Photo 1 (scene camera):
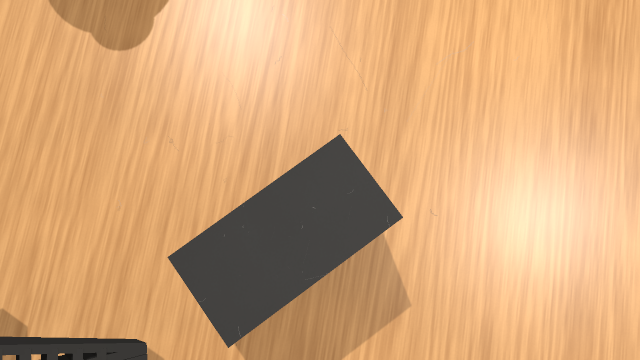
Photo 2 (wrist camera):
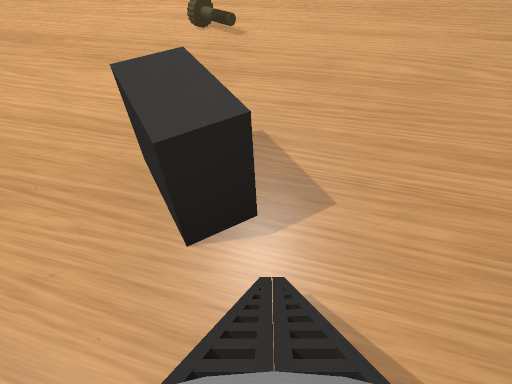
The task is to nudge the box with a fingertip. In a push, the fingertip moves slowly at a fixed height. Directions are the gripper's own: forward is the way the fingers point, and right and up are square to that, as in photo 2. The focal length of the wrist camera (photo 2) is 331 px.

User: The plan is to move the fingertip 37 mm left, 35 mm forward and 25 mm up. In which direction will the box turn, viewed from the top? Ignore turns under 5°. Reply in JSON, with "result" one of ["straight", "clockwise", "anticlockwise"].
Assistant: {"result": "clockwise"}

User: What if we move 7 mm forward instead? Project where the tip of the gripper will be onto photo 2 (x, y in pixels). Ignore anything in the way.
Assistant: [272, 290]
